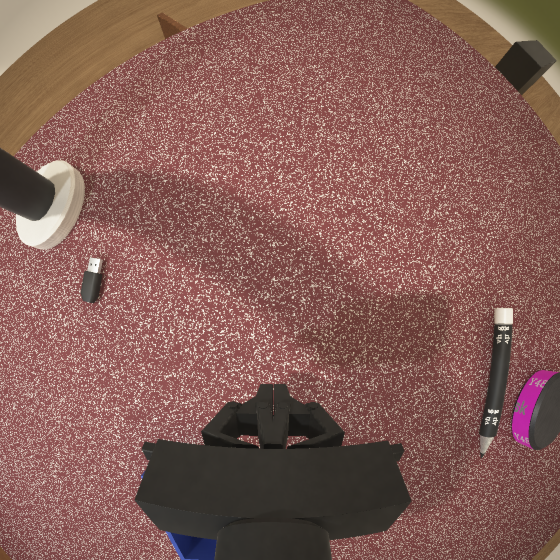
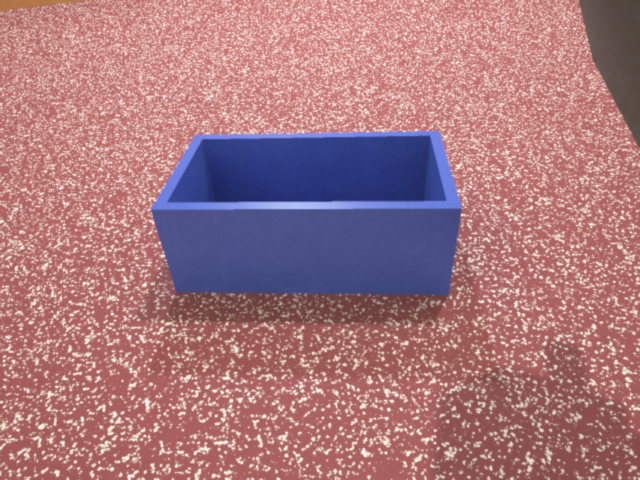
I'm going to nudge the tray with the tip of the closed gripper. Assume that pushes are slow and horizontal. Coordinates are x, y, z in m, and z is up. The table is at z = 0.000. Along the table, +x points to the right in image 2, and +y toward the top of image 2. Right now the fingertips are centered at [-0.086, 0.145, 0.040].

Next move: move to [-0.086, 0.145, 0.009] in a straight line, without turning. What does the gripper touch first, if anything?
Nothing
